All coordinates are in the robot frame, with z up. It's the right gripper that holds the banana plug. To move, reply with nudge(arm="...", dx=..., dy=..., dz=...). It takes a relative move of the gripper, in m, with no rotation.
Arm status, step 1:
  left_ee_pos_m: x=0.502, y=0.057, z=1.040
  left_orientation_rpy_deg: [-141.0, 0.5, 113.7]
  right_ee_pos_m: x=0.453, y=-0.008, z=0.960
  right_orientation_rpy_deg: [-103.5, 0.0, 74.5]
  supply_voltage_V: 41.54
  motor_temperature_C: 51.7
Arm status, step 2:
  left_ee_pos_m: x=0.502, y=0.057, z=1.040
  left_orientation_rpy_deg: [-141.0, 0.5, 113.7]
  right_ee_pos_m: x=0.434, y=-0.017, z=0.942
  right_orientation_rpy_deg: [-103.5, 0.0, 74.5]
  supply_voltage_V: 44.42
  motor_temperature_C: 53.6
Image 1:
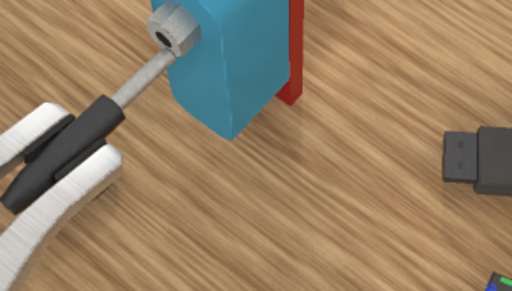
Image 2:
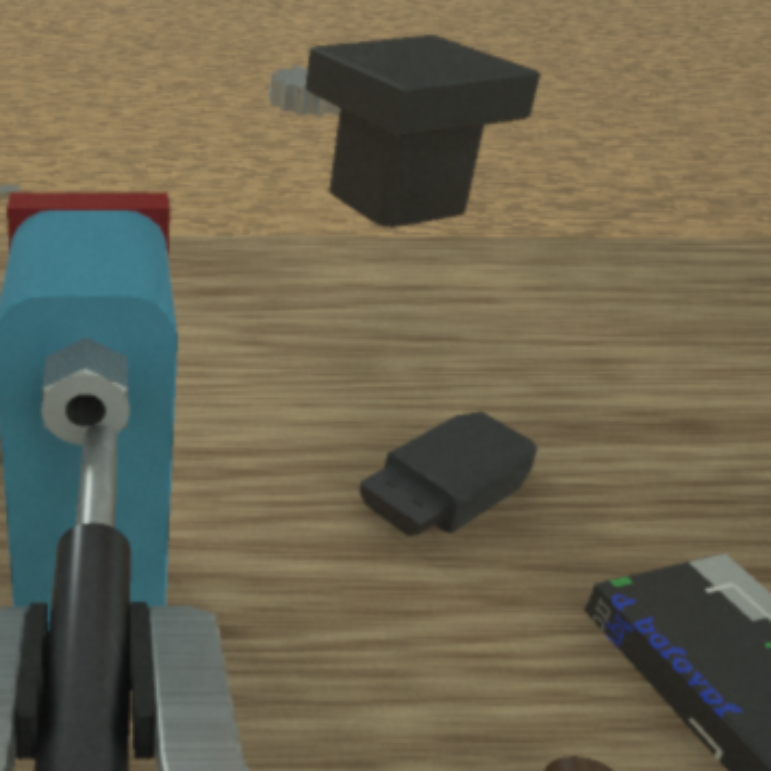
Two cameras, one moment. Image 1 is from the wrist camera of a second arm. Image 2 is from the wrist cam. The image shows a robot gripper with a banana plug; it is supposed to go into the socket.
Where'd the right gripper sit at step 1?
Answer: x=0.453, y=-0.008, z=0.960
